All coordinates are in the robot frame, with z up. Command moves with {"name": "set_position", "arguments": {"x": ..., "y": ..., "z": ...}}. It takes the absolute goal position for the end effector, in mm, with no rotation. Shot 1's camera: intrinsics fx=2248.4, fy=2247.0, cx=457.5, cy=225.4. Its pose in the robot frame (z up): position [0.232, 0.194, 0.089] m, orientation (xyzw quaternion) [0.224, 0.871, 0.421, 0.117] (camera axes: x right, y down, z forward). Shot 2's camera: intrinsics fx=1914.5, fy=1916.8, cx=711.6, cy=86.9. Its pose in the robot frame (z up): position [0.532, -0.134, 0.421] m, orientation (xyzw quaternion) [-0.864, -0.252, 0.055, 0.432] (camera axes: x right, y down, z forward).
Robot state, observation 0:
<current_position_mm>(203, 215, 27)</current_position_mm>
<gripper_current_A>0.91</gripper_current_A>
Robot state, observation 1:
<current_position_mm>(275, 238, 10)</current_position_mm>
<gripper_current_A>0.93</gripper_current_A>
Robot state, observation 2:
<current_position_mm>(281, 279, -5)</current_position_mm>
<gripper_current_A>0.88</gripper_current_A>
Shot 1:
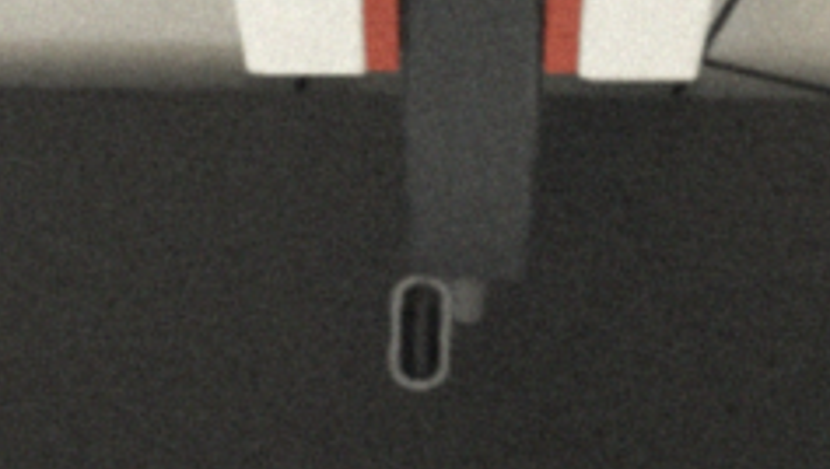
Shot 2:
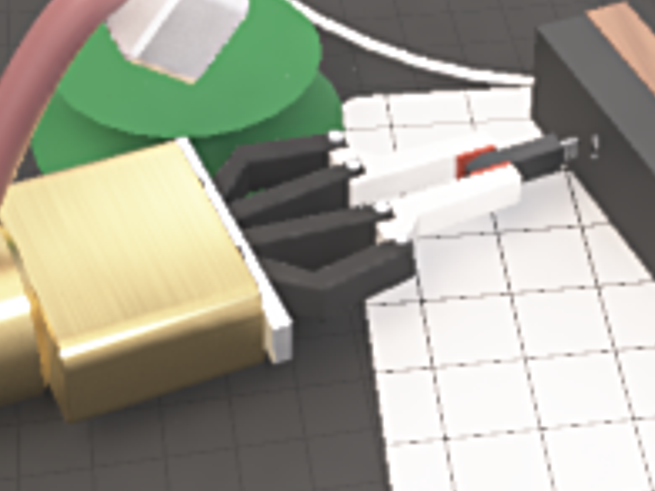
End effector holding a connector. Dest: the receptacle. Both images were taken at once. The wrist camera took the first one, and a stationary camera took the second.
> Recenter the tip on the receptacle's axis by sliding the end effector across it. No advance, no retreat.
{"name": "set_position", "arguments": {"x": 284, "y": 277, "z": -4}}

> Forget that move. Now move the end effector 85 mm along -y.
{"name": "set_position", "arguments": {"x": 281, "y": 194, "z": -5}}

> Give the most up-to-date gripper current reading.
0.88 A
